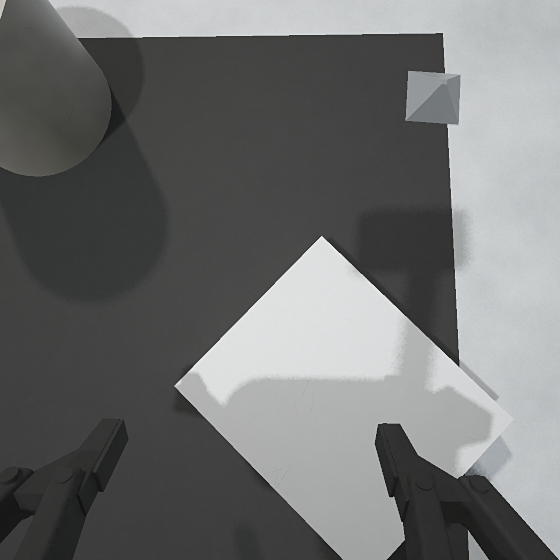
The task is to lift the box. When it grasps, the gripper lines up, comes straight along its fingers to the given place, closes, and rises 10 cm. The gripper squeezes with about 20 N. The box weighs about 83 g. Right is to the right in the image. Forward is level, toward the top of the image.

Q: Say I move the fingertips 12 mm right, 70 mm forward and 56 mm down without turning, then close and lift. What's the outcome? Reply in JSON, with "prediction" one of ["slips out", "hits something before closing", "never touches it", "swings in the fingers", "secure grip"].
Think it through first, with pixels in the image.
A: Open fingertips: (203, 251) and (367, 253)
Their height above the table: 17 mm
Way in: clear.
The fingers overlap it by 14 mm from their tips.
They meet a corner or a slope.
That's too steep for friction to hold.
Answer: {"prediction": "slips out"}
